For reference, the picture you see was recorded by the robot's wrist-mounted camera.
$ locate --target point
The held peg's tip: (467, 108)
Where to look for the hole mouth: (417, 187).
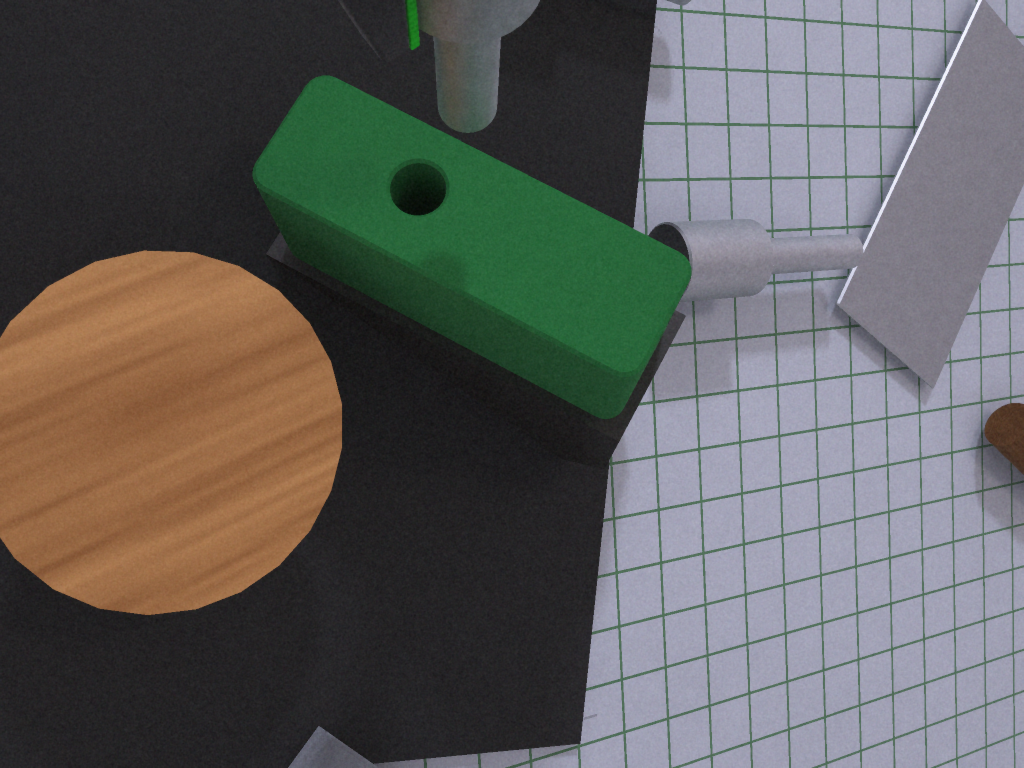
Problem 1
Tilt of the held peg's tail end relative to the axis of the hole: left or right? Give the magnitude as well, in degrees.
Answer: Right, 2 degrees
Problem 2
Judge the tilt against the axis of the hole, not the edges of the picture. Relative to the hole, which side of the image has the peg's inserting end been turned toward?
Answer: Left
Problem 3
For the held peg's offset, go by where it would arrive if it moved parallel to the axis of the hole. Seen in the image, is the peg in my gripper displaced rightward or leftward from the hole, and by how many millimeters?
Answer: Rightward, 9 mm
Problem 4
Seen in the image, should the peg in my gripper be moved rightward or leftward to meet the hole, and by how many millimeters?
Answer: Leftward, 9 mm
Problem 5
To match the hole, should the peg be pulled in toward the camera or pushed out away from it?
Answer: Pulled in
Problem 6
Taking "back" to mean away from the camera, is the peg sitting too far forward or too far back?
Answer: too far back
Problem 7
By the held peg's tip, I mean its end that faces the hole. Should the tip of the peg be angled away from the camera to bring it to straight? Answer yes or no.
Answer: no
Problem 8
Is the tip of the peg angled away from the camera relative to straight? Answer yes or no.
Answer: yes
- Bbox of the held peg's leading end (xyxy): [445, 87, 489, 129]
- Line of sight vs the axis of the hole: 24 degrees
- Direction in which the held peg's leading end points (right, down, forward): [-0.04, 0.21, 0.98]
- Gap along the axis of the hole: 22 mm
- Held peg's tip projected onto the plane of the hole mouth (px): (471, 171)
